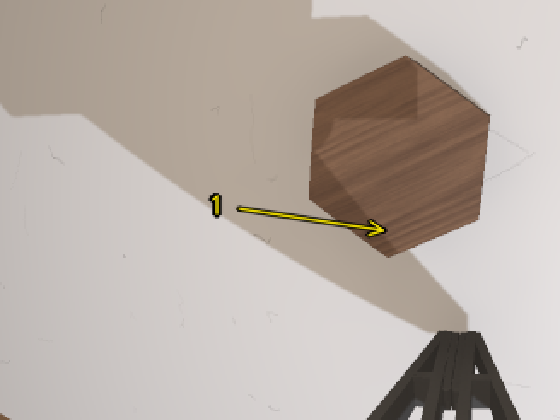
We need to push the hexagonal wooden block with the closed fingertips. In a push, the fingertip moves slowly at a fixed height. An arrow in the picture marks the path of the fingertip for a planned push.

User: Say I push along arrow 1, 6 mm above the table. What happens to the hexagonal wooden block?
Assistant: It slides, and turns counterclockwise by about 20° (seen from above).

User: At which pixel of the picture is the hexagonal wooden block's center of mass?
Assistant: (401, 155)

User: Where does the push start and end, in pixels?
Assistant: From (239, 208) to (383, 230)
